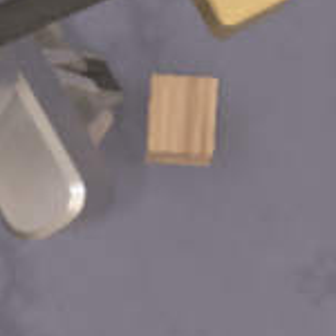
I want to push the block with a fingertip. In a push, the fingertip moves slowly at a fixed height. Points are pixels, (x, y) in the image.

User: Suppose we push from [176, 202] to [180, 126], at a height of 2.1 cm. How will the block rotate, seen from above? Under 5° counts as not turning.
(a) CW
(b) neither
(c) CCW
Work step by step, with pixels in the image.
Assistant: In the image, it goes mostly up.
The center of mass is at [180, 121].
The push's line passes through the center of mass.
Pushing up, through the center of mass, slides it with almost no turn.
Answer: b
